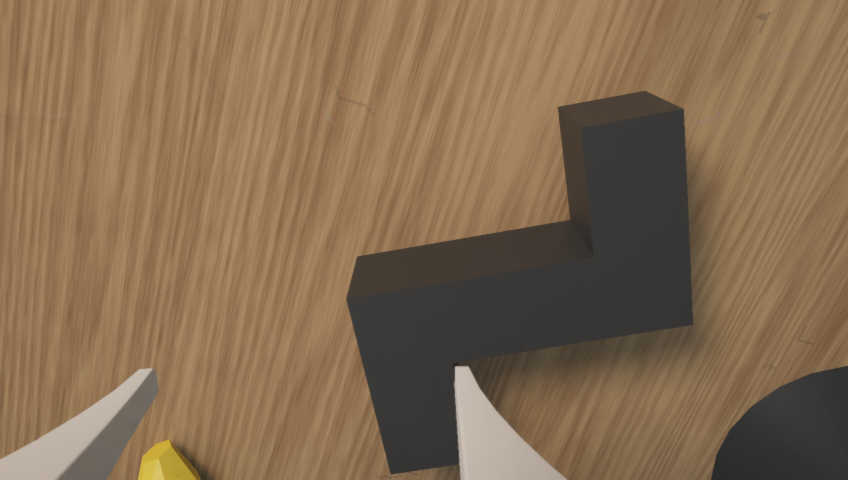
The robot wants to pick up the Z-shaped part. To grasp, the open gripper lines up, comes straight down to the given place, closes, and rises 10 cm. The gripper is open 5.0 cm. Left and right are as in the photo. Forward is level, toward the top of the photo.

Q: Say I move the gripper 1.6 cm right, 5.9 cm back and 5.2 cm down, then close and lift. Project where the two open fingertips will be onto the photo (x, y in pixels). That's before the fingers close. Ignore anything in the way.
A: (320, 457) and (502, 456)

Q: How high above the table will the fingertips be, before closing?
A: 1.9 cm

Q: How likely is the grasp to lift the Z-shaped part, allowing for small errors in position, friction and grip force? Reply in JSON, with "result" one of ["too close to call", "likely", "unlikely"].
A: {"result": "too close to call"}

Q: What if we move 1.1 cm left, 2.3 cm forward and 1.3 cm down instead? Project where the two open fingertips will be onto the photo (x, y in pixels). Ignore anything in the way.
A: (102, 225) and (390, 223)

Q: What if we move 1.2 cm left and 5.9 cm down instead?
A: (199, 249) and (397, 247)

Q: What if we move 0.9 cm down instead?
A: (176, 350) and (452, 348)
